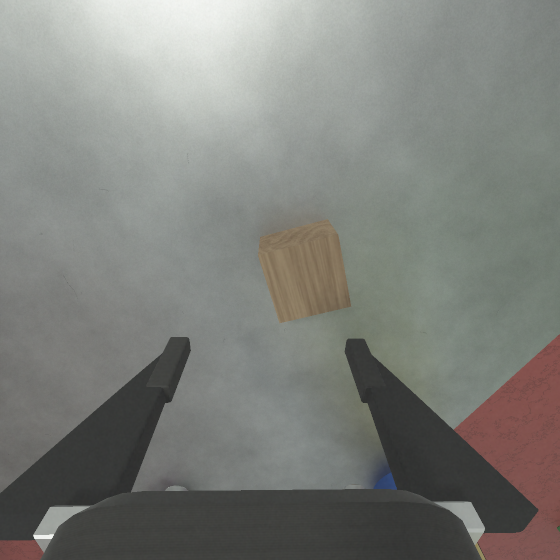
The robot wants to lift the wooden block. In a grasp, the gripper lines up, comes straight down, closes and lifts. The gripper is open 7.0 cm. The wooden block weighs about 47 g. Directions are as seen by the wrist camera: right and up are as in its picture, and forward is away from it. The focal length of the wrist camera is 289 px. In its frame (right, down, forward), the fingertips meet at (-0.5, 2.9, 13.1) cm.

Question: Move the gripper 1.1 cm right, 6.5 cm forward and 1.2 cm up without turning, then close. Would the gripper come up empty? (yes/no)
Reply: yes
